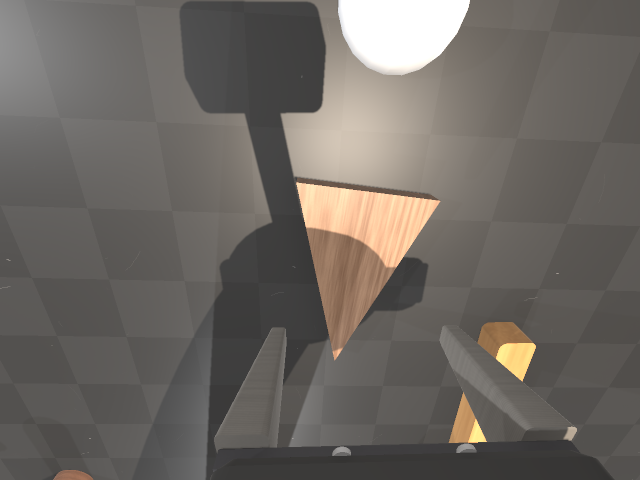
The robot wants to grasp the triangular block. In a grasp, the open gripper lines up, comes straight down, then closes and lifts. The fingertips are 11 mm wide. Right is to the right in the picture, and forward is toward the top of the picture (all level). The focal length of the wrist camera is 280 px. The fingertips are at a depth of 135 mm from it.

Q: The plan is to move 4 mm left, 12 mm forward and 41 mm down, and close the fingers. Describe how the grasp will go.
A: It's held firmly, and lifts cleanly.

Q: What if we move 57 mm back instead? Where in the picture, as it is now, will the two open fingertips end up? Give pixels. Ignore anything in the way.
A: (291, 414) and (423, 411)
